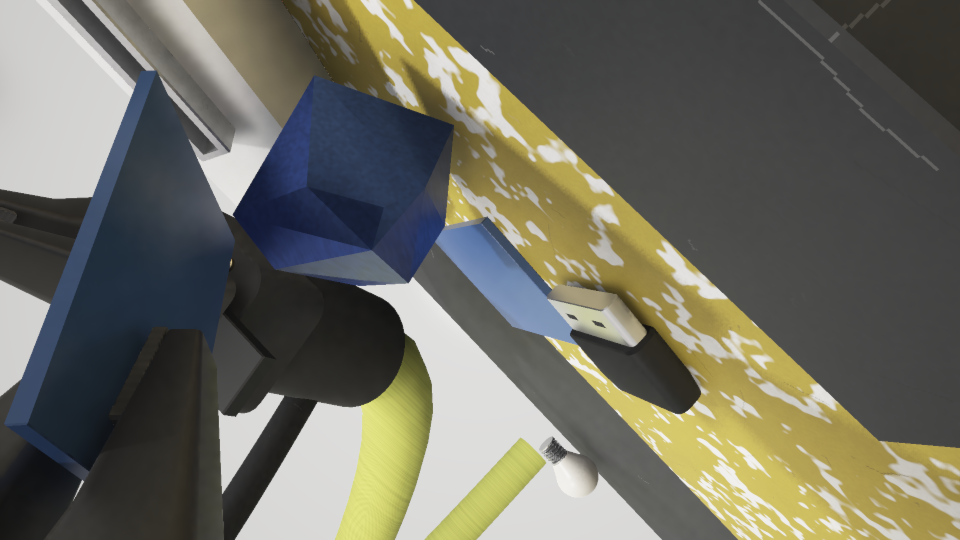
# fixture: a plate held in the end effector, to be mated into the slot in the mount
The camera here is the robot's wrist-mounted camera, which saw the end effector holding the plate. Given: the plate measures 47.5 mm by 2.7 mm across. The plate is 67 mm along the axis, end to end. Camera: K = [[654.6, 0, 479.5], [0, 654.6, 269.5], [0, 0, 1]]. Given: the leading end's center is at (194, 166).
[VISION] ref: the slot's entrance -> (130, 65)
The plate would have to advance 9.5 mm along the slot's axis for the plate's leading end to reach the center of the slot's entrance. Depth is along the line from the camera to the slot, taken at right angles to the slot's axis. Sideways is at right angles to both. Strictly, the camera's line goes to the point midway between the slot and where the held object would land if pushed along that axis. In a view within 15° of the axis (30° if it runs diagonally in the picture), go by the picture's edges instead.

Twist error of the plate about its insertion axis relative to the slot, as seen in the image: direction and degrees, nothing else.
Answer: clockwise 19.2°
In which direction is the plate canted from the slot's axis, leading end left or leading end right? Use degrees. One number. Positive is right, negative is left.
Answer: 0.0
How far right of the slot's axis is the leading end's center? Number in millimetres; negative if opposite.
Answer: 16.4
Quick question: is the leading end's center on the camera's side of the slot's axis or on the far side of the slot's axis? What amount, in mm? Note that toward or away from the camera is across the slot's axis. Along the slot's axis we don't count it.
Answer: far side, 11.0 mm
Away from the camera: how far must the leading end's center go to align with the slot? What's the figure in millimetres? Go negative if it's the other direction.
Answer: -11.0
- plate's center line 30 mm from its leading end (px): (162, 284)
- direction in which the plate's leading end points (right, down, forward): [-0.07, -0.80, 0.60]
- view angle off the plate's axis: 46.9°
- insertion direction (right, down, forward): [-0.07, -0.80, 0.60]
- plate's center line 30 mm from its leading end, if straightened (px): (162, 284)
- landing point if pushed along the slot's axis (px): (203, 135)
